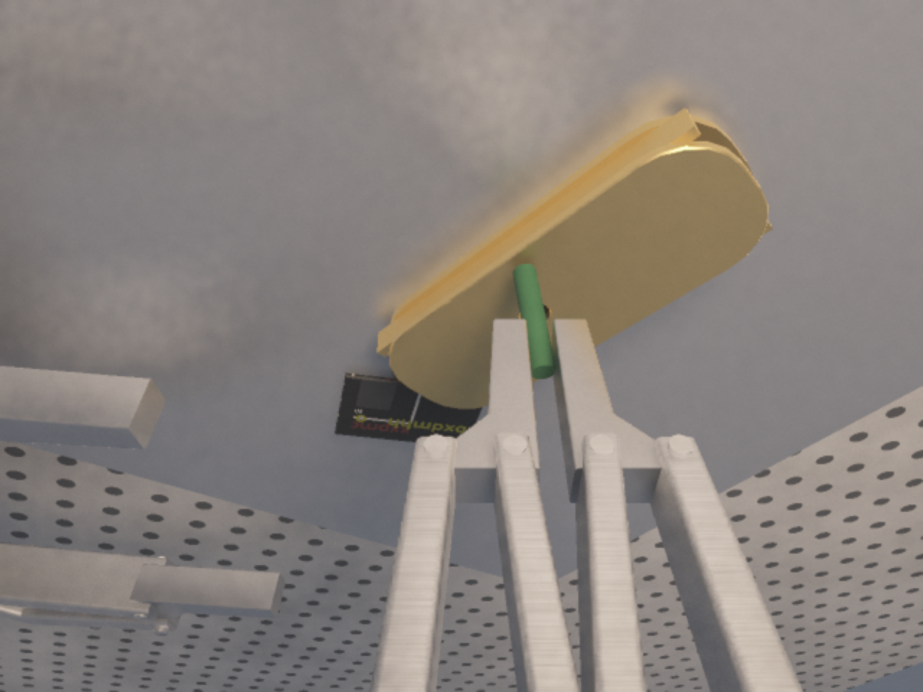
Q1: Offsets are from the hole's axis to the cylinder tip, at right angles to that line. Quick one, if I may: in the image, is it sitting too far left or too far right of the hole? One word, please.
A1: left

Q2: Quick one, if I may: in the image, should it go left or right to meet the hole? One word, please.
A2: right

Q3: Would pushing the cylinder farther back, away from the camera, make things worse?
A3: No

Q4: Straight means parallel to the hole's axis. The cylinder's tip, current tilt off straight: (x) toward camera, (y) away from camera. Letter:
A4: x

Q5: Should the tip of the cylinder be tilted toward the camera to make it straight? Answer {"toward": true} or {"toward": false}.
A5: {"toward": false}

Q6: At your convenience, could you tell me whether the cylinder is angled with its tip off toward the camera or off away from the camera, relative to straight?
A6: Toward

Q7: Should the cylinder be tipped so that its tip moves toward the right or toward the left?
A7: Its tip should move toward the right.

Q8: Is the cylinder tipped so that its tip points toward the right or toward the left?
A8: Its tip points toward the left.
